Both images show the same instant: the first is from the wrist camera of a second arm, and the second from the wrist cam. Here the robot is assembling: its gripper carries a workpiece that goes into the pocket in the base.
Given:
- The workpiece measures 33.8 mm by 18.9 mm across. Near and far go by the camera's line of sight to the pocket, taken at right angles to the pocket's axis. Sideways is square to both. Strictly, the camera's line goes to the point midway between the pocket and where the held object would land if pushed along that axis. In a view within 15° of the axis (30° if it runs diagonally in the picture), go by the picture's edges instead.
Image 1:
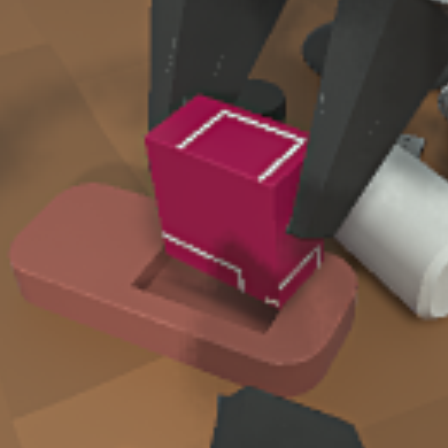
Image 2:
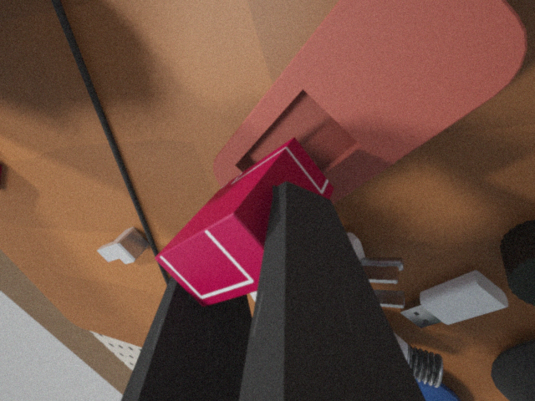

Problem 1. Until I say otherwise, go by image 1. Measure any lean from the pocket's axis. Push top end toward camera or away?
away
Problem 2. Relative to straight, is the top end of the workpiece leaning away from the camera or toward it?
It leans 2 degrees toward the camera.
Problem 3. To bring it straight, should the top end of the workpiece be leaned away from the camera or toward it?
Lean it 2 degrees away from the camera.
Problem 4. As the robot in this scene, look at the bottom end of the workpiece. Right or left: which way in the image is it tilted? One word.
right
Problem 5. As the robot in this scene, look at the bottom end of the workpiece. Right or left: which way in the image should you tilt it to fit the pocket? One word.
left
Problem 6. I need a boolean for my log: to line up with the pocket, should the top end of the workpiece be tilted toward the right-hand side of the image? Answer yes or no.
yes
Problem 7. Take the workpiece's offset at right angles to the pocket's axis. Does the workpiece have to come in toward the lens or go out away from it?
out
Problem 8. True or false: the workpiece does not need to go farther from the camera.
False
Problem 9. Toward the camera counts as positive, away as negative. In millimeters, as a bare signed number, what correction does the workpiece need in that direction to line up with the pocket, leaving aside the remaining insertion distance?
-1.9
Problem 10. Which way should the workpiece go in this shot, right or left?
It should go left.
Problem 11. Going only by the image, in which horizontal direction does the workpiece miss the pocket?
Rightward
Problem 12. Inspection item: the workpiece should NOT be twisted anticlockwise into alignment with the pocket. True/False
False
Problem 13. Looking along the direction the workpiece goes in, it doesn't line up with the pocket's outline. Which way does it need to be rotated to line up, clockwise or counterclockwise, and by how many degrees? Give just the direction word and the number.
counterclockwise 9
